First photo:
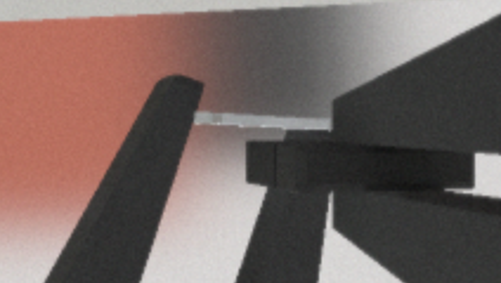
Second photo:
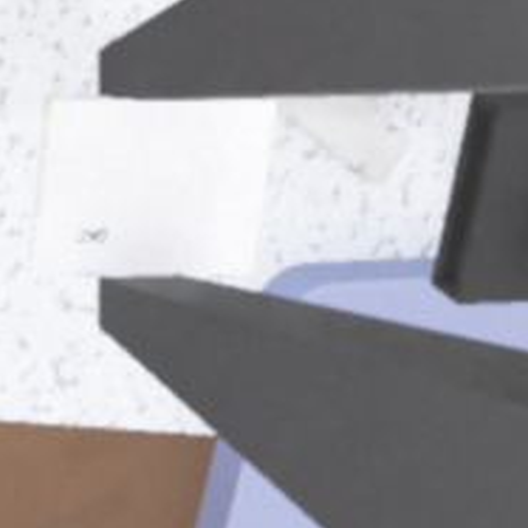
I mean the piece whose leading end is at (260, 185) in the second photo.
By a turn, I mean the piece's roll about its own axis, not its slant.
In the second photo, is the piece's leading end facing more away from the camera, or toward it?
Away

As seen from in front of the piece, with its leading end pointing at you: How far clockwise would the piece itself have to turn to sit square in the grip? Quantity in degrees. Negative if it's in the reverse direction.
16

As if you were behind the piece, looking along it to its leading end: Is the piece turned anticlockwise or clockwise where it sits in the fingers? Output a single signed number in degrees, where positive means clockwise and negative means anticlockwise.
16
